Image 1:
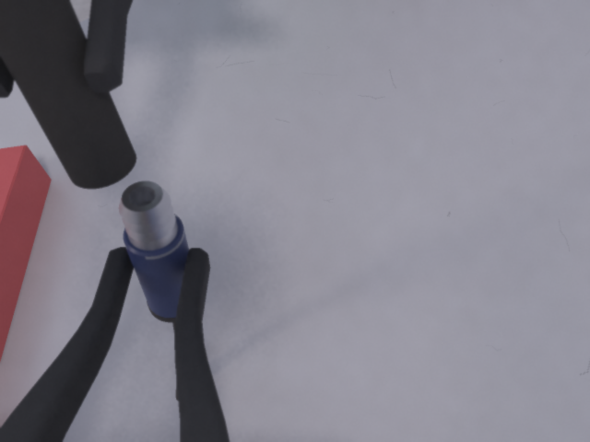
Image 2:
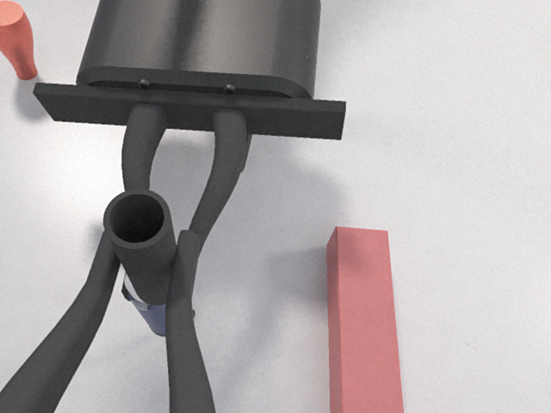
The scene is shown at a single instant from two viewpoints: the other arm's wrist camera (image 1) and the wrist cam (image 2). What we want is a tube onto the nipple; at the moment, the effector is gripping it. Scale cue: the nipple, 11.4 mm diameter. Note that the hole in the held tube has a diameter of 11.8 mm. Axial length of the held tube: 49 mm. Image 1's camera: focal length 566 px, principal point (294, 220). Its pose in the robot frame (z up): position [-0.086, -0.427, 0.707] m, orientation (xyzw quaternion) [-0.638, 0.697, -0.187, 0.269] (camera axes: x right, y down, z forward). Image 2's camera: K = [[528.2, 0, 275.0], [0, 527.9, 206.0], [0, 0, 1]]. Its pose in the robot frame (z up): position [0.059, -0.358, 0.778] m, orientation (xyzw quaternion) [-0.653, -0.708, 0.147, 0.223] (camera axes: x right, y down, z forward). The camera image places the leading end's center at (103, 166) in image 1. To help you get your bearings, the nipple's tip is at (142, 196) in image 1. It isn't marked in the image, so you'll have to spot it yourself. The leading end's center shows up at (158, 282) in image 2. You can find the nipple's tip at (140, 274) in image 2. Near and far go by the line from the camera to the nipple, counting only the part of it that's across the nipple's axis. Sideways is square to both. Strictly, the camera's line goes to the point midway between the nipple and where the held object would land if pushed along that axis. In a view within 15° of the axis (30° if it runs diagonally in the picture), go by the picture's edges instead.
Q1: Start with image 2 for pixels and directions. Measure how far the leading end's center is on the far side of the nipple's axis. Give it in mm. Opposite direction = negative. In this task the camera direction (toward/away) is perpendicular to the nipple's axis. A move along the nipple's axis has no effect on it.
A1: -8.0

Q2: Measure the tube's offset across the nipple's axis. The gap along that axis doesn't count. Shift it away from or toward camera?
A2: Away

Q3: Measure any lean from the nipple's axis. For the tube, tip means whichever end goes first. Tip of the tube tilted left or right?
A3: Left

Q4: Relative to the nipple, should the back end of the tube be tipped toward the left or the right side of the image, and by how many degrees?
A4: Toward the left side, 2.9 degrees

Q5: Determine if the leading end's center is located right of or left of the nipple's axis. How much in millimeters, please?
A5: right, 3.6 mm

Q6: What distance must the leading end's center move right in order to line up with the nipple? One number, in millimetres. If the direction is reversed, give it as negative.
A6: -3.6

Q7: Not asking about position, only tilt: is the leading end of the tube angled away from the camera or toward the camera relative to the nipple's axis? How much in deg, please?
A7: away, 8.4°

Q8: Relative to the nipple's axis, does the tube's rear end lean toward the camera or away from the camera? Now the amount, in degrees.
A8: toward, 8.4°

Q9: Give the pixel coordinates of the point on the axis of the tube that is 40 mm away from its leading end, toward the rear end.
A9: (142, 233)

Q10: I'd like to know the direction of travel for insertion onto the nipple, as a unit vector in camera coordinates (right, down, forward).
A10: [0.02, 0.50, 0.86]

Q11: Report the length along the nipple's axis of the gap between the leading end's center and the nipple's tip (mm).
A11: 4.9 mm

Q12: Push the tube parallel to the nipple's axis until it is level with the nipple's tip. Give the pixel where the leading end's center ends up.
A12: (162, 288)

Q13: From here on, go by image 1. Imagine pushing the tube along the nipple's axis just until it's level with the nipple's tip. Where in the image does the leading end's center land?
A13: (109, 182)
